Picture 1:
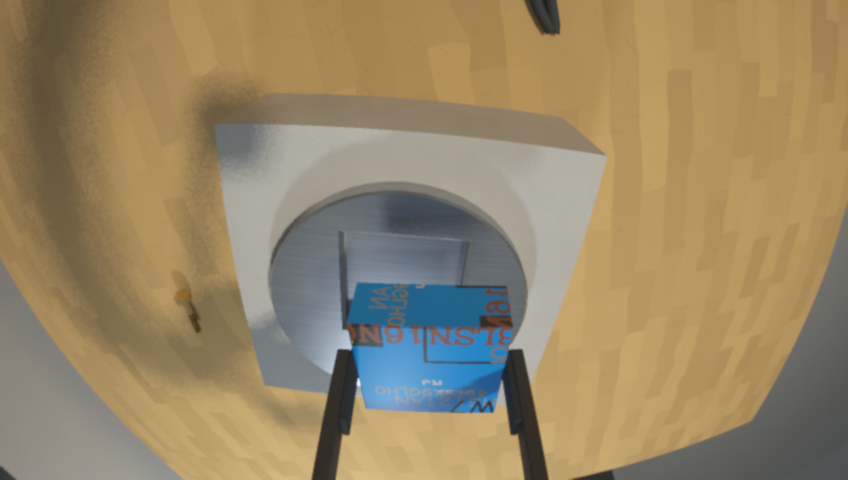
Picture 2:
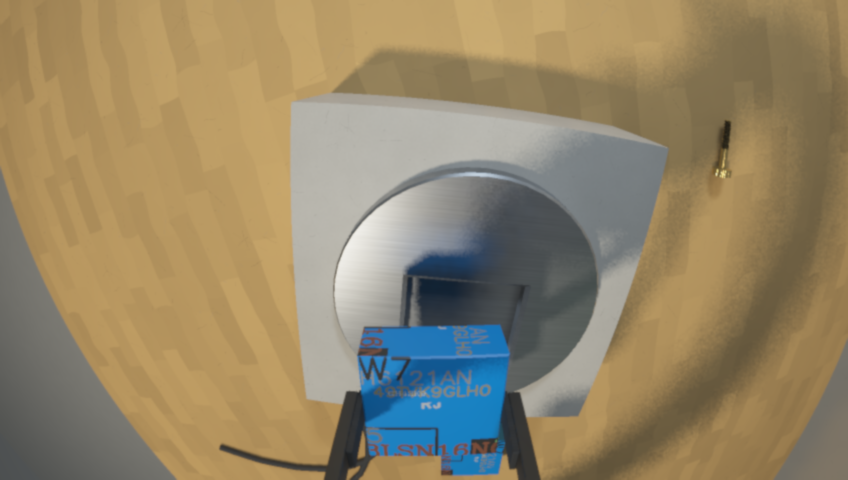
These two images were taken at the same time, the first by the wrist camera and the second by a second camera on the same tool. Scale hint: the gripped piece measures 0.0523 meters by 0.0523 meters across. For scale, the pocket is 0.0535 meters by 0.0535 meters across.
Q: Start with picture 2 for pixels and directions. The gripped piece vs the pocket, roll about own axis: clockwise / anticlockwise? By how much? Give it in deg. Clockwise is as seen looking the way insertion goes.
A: 5° anticlockwise
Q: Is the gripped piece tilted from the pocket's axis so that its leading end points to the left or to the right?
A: left
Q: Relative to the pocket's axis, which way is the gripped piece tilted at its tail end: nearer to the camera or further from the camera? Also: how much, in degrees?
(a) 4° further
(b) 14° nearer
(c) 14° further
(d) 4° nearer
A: d
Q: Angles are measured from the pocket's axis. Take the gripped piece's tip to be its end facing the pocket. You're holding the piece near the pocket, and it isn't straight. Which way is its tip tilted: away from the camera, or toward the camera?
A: away
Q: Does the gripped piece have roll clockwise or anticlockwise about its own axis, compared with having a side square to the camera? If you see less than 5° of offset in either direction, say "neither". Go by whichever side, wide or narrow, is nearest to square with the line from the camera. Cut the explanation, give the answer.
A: neither
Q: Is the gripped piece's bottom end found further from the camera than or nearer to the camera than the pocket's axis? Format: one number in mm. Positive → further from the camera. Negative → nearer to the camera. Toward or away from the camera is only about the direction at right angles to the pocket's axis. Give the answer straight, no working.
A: 1
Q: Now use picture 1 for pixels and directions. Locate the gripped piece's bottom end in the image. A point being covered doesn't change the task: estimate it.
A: [431, 333]
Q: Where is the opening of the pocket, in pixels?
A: [402, 289]
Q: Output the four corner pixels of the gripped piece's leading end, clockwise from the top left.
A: [359, 282], [504, 285], [489, 372], [373, 369]
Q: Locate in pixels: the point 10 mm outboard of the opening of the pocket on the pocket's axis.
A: [401, 303]
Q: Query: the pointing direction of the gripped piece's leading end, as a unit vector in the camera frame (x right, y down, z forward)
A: [0.04, -0.57, 0.82]
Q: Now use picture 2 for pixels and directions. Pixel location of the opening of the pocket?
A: [459, 332]
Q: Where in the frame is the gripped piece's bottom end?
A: [432, 378]
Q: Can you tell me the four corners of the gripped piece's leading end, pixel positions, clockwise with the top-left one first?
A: [365, 327], [498, 325], [488, 419], [375, 421]
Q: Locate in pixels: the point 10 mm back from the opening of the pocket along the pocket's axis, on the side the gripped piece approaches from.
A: [460, 345]
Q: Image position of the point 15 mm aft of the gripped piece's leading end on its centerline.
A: [433, 402]
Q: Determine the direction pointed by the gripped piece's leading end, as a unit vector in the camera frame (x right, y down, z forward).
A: [-0.02, -0.32, 0.95]
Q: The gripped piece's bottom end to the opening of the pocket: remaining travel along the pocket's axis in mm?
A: 30 mm
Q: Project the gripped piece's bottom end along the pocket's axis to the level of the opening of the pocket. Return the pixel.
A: [432, 335]
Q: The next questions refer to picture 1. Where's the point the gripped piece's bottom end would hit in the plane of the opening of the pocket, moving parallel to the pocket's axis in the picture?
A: [431, 286]
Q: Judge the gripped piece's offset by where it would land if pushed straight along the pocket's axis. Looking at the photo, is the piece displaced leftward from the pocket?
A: No
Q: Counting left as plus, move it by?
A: 13 mm
